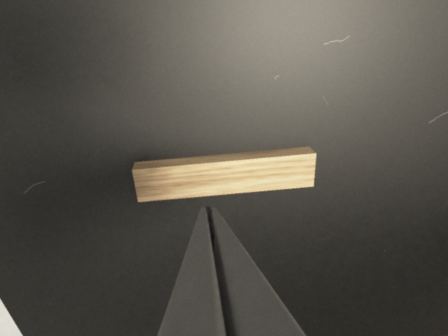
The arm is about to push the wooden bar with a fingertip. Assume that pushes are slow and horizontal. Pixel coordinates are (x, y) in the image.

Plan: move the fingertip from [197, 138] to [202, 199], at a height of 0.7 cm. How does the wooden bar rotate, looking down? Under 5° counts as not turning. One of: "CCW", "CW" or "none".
CCW
